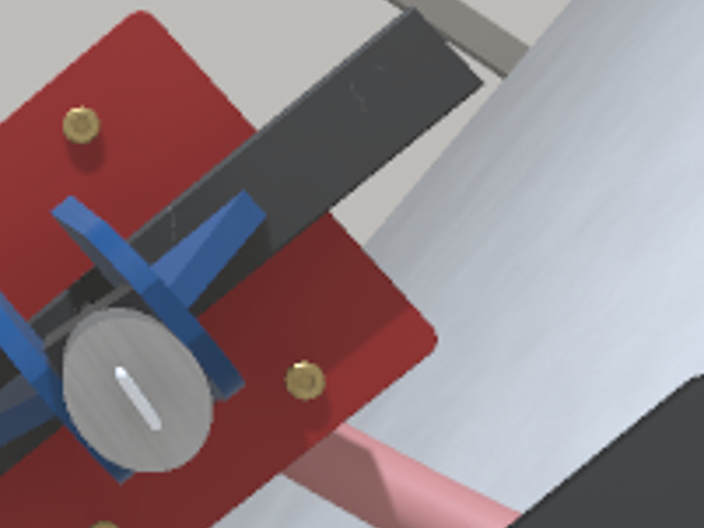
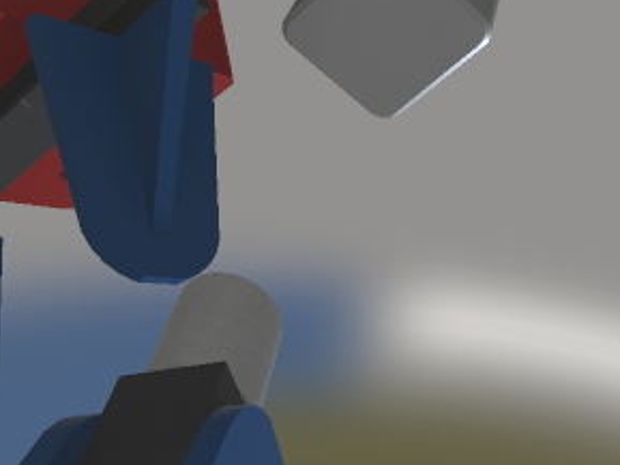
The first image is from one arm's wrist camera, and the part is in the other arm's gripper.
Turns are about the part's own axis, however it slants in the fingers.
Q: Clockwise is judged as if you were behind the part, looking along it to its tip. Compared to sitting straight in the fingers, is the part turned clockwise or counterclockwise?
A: counterclockwise
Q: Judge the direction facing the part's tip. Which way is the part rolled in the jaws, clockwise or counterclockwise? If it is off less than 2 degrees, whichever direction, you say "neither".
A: clockwise
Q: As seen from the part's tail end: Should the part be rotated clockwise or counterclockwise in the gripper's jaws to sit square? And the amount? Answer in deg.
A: clockwise, 4.9 degrees
